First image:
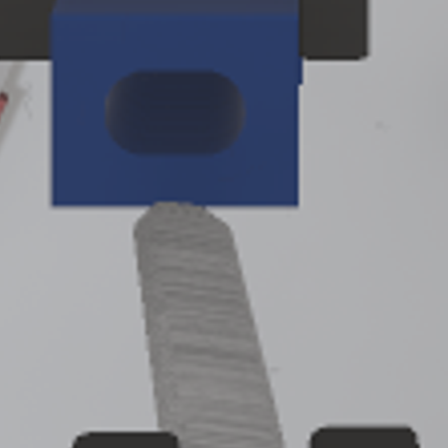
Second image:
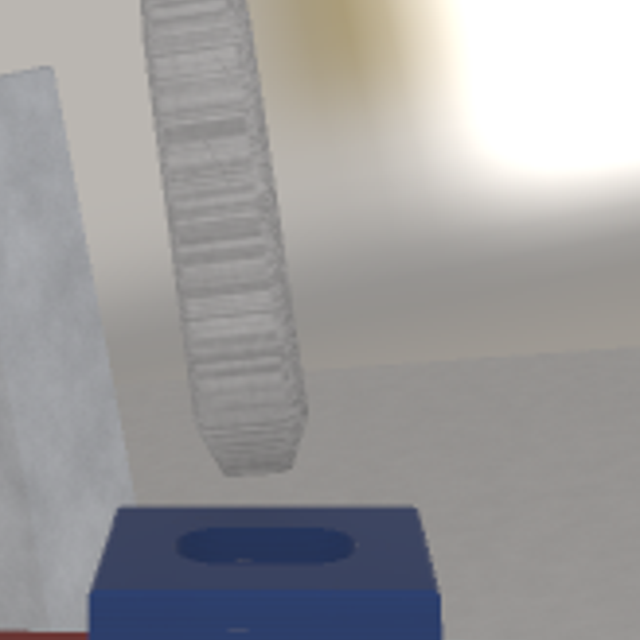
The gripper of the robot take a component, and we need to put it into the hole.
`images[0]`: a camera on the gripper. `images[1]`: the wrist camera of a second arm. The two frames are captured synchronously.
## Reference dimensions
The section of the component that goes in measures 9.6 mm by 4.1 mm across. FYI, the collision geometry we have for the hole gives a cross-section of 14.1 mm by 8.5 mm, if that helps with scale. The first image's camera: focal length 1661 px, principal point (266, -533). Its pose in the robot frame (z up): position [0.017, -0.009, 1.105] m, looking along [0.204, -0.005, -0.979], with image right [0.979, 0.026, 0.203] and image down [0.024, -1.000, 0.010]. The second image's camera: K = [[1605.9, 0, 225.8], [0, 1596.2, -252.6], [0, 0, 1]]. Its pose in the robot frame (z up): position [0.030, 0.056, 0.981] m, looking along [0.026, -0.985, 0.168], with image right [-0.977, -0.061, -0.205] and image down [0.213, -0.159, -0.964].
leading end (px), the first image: (179, 215)
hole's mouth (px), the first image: (174, 113)
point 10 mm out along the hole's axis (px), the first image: (169, 154)
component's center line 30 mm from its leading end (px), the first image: (213, 394)
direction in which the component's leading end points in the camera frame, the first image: [-0.14, -0.03, 0.99]
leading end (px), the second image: (258, 470)
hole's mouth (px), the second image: (265, 545)
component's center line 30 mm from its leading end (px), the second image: (206, 101)
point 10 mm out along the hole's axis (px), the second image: (263, 407)
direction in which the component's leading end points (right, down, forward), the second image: [0.14, 0.97, -0.19]
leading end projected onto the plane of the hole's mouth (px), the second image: (259, 507)
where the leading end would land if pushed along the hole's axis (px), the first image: (180, 202)
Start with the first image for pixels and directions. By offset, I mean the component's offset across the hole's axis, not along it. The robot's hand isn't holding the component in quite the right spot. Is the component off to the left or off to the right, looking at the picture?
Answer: It's off to the right.
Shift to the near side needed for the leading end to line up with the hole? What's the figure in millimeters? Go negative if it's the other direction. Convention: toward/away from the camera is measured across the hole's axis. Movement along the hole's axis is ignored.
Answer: 8.8
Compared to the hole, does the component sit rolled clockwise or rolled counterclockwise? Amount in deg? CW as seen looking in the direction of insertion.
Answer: clockwise, 12 degrees
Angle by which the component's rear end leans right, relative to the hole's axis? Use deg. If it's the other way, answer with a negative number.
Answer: 8
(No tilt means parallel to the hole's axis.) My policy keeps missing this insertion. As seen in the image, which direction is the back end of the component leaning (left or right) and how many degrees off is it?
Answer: Right, 8 degrees
